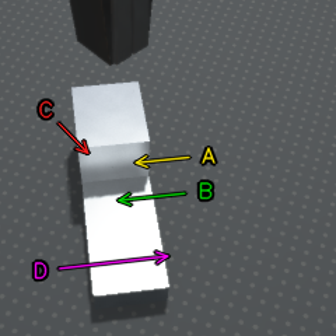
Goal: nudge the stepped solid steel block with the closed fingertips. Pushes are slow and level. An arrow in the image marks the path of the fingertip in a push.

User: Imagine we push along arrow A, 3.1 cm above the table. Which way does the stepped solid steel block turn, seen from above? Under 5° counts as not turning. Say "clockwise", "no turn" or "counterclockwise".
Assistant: no turn
